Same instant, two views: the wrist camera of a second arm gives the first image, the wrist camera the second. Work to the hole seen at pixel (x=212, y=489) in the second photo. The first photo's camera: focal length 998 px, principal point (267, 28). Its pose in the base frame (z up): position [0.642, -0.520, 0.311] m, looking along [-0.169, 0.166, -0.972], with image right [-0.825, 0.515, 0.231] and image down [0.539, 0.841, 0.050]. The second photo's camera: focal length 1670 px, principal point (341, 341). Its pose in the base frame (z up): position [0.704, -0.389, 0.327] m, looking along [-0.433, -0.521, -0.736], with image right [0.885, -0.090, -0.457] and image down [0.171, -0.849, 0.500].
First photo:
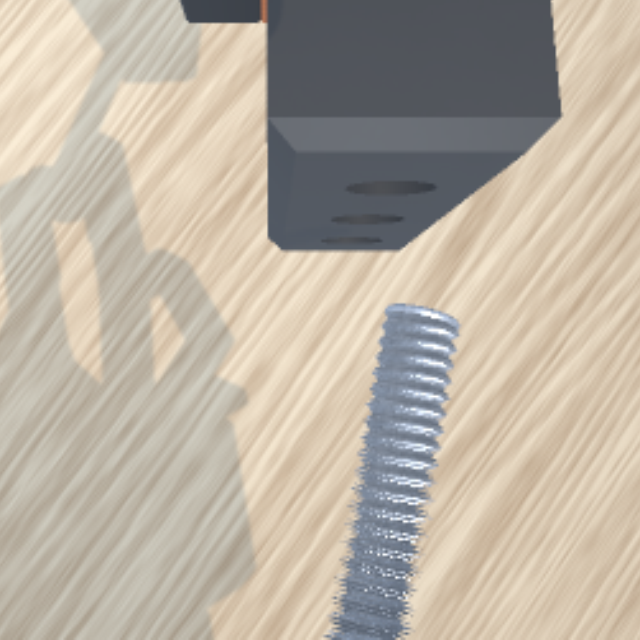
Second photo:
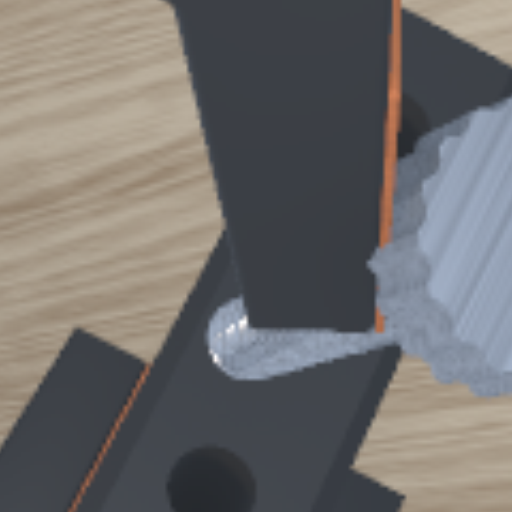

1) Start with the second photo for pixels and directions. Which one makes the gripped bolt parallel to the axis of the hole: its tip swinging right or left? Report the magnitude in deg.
Right, 9°

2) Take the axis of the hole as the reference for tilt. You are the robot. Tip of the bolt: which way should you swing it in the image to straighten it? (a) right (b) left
a

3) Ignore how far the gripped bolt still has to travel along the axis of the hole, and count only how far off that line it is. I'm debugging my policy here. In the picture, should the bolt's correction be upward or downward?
Downward

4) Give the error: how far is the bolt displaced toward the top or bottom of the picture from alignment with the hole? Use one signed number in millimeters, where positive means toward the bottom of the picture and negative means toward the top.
-11.3 mm

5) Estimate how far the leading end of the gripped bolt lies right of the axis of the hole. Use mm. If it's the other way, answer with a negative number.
0.5

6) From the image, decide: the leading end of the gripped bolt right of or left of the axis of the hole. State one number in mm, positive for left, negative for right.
-0.5

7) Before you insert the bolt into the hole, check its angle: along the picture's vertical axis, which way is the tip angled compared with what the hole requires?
Up

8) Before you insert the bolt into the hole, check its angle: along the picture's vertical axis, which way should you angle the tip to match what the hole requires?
Down
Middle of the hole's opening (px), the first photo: (390, 188)
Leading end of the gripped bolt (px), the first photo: (422, 314)
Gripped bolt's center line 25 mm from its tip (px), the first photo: (376, 585)
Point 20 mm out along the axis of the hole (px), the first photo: (399, 411)
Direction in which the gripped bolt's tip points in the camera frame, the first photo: [0.24, -0.87, 0.44]
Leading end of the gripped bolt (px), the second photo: (245, 339)
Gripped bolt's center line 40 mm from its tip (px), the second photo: (446, 274)
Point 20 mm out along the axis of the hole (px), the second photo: (259, 423)
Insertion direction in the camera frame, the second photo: [-0.27, 0.36, 0.89]
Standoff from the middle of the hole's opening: 11.3 mm
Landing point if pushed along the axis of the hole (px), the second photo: (220, 381)
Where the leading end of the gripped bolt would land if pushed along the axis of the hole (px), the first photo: (417, 203)

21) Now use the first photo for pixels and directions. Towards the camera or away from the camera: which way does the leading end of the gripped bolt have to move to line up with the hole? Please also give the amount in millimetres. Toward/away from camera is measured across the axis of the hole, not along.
Towards, 11.0 mm

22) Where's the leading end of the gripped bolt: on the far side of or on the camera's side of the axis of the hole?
Far side
